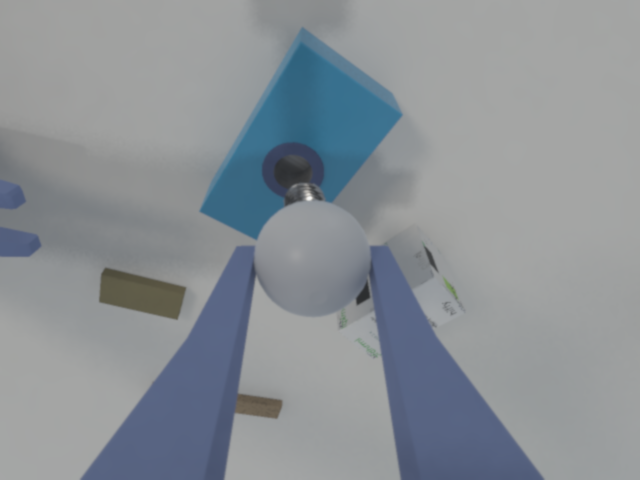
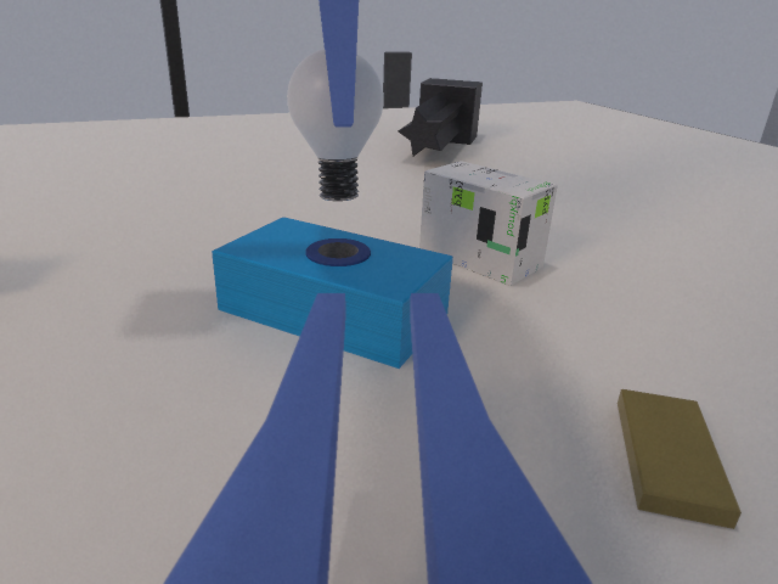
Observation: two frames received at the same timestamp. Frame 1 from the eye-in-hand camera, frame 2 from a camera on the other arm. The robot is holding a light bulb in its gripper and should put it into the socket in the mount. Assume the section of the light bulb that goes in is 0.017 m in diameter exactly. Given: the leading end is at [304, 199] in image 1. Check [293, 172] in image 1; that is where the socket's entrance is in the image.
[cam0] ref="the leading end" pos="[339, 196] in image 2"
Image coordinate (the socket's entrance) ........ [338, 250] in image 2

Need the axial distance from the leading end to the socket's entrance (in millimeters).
22.0

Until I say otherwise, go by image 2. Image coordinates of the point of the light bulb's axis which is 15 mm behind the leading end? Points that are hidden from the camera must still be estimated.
[337, 160]

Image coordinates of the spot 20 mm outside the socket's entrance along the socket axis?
[338, 205]

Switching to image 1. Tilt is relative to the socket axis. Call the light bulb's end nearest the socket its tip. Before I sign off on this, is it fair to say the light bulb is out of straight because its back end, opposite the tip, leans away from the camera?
No

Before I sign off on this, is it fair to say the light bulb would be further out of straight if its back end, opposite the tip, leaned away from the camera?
No

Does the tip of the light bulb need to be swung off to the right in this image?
Yes.

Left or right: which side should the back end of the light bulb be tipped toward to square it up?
Left

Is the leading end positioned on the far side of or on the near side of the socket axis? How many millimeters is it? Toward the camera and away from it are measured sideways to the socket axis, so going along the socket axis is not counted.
0.2 mm to the far side

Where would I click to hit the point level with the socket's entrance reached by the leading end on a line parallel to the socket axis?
[305, 174]

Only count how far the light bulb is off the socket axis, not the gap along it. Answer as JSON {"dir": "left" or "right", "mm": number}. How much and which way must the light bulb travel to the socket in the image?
{"dir": "left", "mm": 5.5}

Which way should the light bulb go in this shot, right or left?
It should go left.

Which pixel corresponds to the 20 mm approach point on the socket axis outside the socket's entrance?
[291, 195]

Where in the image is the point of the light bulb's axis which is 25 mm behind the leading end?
[309, 234]

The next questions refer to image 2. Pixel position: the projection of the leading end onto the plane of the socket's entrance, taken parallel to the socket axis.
[339, 245]

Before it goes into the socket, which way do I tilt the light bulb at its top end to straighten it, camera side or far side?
Camera side
